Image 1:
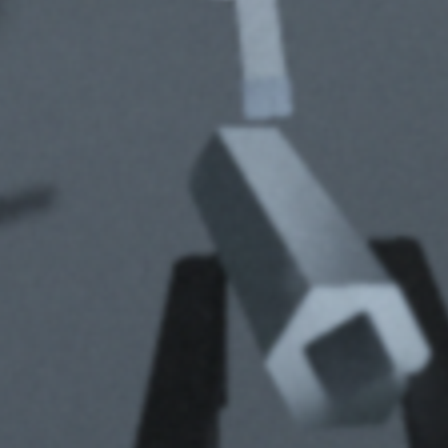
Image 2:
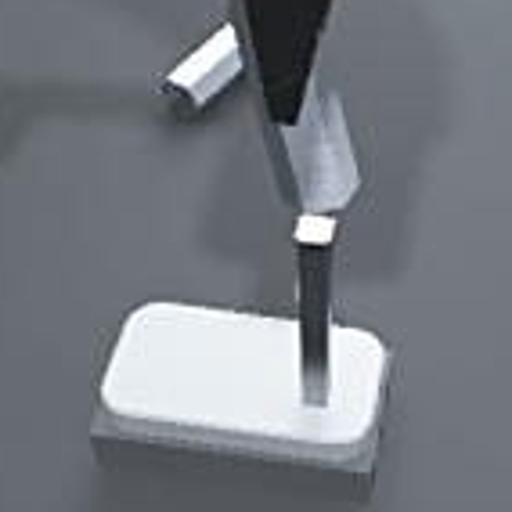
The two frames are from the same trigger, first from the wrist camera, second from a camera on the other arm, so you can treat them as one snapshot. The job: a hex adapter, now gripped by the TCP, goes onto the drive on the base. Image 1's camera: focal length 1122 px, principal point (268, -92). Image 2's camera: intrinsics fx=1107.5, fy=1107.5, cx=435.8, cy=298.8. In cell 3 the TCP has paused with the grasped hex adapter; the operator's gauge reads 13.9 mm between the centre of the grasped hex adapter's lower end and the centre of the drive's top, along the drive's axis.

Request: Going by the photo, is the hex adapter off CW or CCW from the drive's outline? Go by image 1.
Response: It's off 19° CCW.
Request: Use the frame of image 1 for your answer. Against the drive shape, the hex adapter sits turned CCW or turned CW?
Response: CCW
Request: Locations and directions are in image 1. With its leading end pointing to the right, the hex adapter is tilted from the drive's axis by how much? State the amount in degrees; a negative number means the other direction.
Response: -10
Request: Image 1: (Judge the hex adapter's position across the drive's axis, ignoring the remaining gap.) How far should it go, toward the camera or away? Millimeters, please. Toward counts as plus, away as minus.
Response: +2.1 mm
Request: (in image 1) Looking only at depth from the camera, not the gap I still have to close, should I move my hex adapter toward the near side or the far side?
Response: Toward the near side.
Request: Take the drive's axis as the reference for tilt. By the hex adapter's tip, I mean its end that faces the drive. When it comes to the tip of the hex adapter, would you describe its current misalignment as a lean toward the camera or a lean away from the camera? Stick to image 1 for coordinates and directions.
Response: Away
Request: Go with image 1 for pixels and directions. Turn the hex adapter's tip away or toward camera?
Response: toward
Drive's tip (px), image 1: (266, 97)
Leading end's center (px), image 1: (242, 176)
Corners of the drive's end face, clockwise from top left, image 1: (241, 80), (288, 75), (291, 114), (245, 119)
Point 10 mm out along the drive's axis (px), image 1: (272, 140)
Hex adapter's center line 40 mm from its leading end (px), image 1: (332, 330)
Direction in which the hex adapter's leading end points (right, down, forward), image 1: [-0.23, -0.12, 0.97]
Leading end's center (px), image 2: (321, 194)
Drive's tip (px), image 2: (315, 229)
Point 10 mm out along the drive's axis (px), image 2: (314, 192)
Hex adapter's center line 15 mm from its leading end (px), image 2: (302, 124)
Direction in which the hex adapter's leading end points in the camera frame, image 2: [0.17, 0.79, 0.58]
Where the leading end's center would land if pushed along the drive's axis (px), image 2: (321, 245)
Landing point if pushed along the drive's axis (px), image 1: (237, 113)
